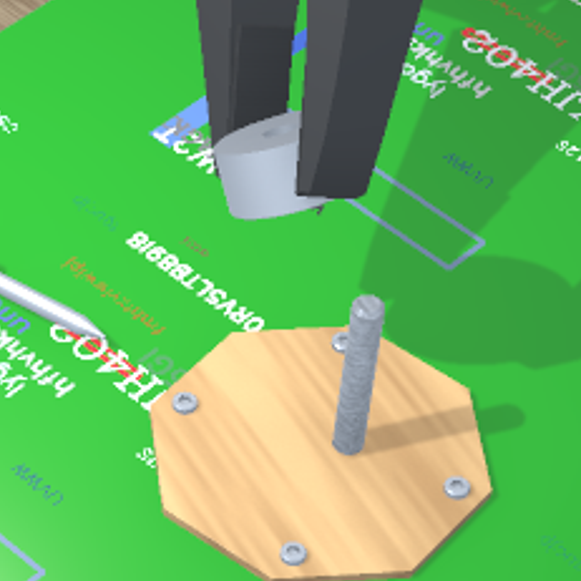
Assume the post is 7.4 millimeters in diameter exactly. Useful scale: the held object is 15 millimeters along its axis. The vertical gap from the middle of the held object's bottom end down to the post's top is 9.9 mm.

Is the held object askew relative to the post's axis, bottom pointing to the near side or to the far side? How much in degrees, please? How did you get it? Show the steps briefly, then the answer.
If it were straight, the held object would be seen about 47° from end-on
It's seen about 76° from end-on
Its top leans 76 - 47 = 29° to the far side, so its bottom points to the near side
Final answer: 29° to the near side

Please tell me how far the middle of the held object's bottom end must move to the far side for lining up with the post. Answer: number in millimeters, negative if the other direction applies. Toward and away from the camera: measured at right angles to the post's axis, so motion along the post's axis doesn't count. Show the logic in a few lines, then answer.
Bottom at [297, 195], post at [369, 303]
Gap along the axis ≈ 9.9 mm
Pushed straight on, it lands at [293, 227]
Its miss has a component of 66.8 px to the far side
Scale that way ≈ 3.19 px/mm
Offset = 66.8 / 3.19 = 20.9 mm
Final answer: -20.9
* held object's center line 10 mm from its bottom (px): [285, 151]
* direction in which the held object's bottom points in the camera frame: [0.28, 0.88, 0.39]
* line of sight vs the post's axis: 45°
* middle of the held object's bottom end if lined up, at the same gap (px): [373, 271]
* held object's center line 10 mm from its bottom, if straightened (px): [300, 161]
